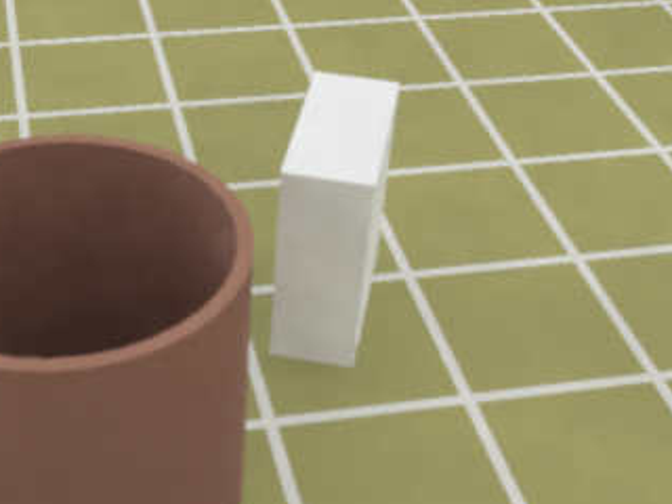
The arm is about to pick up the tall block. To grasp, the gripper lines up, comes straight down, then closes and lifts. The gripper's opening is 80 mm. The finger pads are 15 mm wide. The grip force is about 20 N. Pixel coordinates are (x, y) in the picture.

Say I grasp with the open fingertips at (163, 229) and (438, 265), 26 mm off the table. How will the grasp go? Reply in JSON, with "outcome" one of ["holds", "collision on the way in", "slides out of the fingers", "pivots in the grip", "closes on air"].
{"outcome": "holds"}
